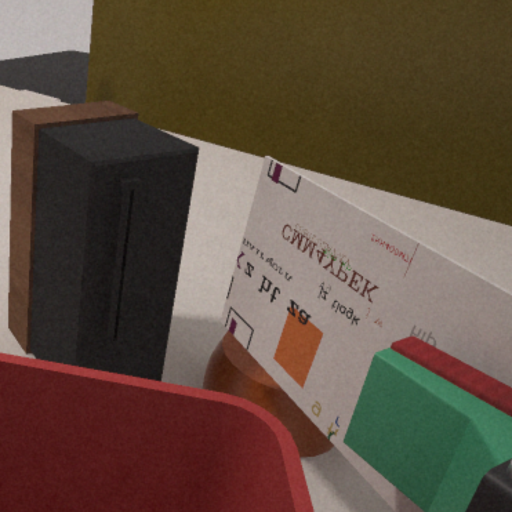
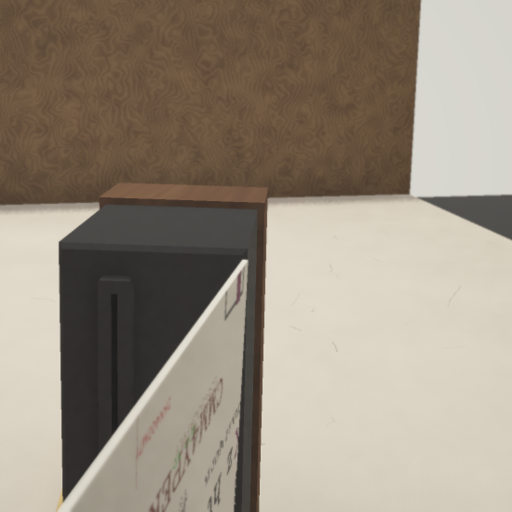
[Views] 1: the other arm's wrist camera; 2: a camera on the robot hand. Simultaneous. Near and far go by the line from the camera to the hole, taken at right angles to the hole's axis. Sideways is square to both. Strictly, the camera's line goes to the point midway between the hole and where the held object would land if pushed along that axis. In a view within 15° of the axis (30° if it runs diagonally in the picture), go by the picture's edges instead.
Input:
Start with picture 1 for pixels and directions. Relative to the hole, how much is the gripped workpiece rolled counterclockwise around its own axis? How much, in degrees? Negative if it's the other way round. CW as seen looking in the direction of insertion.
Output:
-2

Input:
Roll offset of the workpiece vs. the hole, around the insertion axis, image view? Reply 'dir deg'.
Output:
cw 2

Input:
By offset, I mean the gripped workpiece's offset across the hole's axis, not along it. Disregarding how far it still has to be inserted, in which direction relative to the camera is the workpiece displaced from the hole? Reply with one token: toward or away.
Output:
away

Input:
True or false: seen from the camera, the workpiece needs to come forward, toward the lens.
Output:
True

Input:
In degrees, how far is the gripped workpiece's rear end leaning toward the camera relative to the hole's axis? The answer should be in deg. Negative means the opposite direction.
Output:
+6

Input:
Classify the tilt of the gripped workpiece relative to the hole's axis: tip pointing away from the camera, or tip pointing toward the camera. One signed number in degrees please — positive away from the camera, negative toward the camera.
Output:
+6

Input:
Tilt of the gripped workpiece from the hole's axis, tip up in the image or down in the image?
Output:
up

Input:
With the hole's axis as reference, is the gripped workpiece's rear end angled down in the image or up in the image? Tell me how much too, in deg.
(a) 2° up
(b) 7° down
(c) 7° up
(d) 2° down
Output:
b

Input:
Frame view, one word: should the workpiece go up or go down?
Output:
down

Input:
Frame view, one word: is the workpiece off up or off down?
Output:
up
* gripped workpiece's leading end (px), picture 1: [242, 243]
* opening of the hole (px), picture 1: [123, 269]
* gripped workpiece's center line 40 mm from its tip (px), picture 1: [345, 329]
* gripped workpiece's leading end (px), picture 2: [237, 412]
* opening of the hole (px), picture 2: [114, 425]
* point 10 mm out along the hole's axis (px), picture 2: [100, 453]
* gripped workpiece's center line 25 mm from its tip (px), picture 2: [193, 509]
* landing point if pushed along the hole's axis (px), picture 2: [245, 363]
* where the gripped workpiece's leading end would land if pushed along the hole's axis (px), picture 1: [198, 217]

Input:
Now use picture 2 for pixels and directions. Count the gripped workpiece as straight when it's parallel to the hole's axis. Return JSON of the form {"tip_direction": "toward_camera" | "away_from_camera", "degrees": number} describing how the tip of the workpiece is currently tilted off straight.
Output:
{"tip_direction": "toward_camera", "degrees": 4}

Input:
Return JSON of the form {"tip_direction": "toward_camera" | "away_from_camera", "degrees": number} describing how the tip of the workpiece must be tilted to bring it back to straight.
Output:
{"tip_direction": "away_from_camera", "degrees": 4}

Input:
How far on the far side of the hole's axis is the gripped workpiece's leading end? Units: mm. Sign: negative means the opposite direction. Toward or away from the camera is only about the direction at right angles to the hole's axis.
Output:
-21

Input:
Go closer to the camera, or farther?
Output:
Farther.
